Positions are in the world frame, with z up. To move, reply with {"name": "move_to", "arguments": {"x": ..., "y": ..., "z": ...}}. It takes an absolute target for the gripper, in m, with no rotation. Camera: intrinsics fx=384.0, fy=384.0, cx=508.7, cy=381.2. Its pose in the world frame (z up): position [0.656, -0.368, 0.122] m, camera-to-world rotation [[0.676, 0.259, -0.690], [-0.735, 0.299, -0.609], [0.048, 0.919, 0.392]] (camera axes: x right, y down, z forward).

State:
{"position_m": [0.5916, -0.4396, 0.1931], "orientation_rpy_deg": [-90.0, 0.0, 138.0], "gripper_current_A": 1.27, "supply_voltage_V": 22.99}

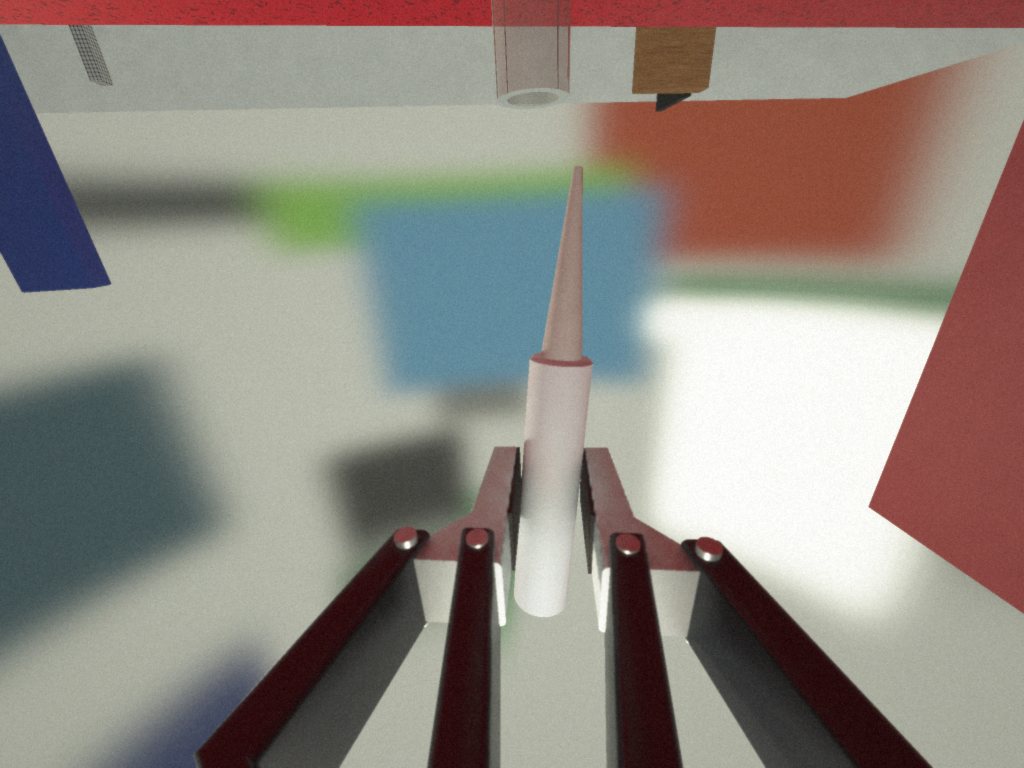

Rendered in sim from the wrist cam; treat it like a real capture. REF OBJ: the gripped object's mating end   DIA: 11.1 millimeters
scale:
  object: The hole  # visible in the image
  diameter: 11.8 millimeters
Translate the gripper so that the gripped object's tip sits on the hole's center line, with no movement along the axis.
{"name": "move_to", "arguments": {"x": 0.5829, "y": -0.4334, "z": 0.1931}}
